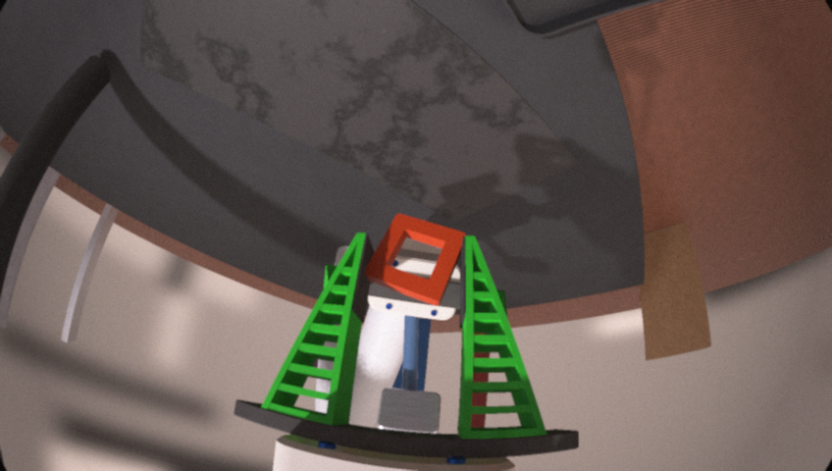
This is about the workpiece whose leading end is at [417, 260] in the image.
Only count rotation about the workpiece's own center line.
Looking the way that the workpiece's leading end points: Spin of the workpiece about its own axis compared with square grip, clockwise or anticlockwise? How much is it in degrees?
19 degrees clockwise

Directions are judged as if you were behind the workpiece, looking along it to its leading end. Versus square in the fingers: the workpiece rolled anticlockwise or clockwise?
Clockwise
